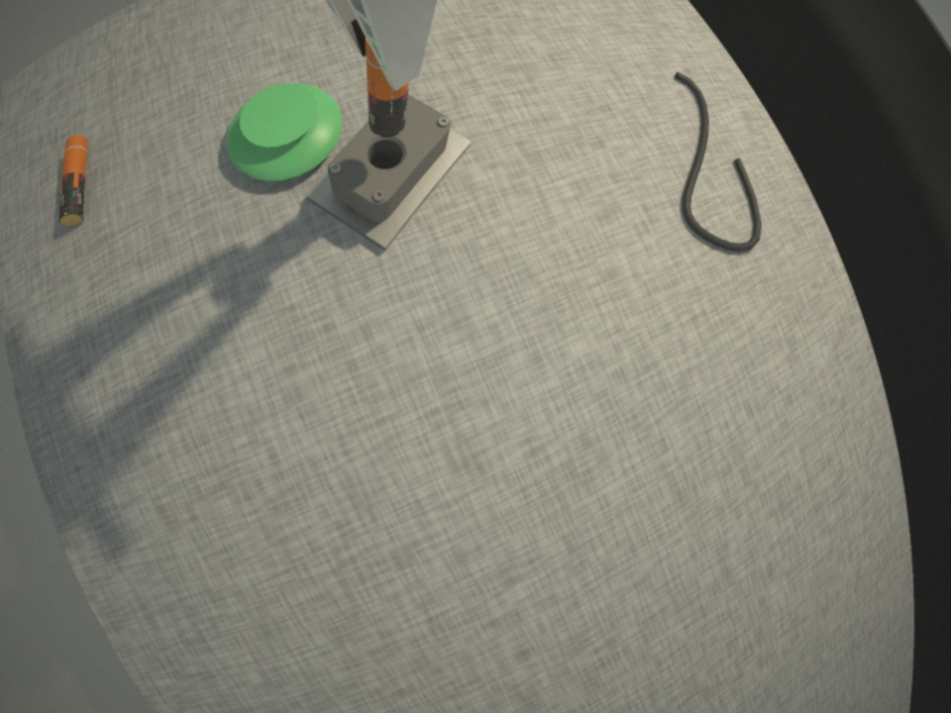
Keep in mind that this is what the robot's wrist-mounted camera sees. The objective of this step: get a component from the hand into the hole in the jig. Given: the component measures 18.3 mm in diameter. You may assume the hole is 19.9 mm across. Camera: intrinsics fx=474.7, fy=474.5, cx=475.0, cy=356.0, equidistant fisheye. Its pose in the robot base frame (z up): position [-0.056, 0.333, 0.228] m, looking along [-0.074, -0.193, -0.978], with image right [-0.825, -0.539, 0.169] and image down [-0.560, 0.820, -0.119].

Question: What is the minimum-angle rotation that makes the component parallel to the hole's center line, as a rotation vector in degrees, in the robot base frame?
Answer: [2, 1, 0]
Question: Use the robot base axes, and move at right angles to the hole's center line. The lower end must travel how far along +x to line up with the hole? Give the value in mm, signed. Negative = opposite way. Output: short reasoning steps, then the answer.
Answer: Move right ≈ -1.0 mm, along [-0.79, -0.61, 0.00]
Move farther from the camera ≈ 0.1 mm, along [0.61, -0.79, 0.00]
x: -1.0 × -0.79 + 0.1 × 0.61 = 0.9 mm
So: 0.9
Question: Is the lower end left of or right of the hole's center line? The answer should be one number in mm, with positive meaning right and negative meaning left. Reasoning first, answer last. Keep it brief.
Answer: Lower end at [387, 122], hole at [385, 152]
Gap along the axis ≈ 29.5 mm
Pushed straight in, it lands at [386, 152]
Its miss has a component of 1.8 px right
Scale that way ≈ 1.81 px/mm
Offset = 1.8 / 1.81 = 1.0 mm
So: 1.0
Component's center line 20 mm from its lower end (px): [387, 100]
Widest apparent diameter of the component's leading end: 37 px
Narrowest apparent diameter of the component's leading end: 30 px
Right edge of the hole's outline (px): [403, 152]
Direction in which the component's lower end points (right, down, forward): [-0.17, 0.08, 0.98]
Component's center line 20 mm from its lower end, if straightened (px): [387, 98]
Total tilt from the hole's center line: 2°
